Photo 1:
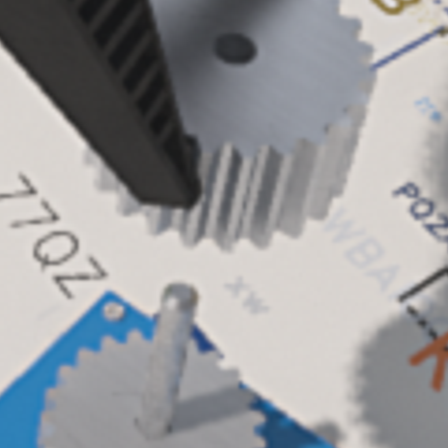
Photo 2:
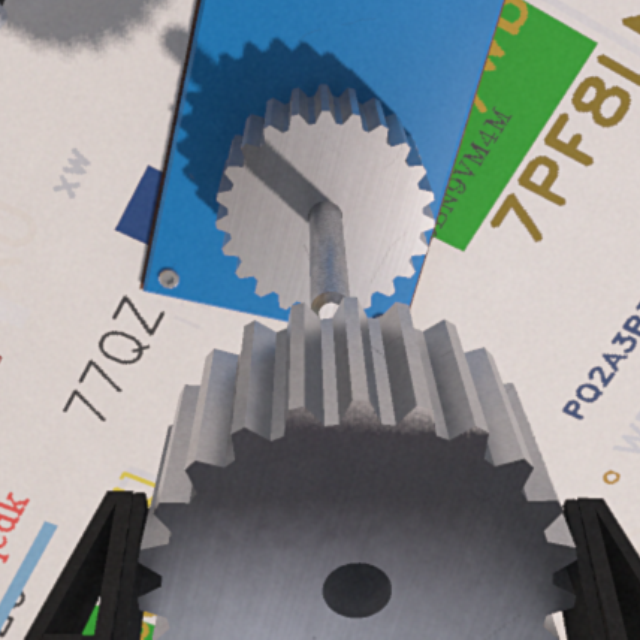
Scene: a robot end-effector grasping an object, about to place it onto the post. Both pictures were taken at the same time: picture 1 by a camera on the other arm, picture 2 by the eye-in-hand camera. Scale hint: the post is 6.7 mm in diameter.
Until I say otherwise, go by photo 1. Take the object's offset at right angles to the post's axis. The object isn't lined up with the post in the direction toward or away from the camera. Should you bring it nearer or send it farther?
Farther
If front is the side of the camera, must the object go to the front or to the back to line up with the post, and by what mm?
To the back, 1.1 mm.
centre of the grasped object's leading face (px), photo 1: (215, 143)
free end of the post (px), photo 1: (181, 291)
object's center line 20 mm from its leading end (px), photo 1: (232, 58)
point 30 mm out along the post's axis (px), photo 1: (203, 184)
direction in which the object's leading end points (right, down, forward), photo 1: [-0.15, 0.71, 0.69]
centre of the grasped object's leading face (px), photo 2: (347, 461)
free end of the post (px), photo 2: (331, 313)
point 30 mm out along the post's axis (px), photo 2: (337, 415)
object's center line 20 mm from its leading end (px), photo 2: (356, 576)
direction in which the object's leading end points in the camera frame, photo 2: [-0.01, -0.35, 0.94]
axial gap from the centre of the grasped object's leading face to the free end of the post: 41.5 mm
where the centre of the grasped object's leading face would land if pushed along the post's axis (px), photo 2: (336, 309)
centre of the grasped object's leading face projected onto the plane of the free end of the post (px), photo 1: (183, 296)
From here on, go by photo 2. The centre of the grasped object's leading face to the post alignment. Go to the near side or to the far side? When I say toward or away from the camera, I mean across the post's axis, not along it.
far side
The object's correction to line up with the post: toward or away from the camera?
Away
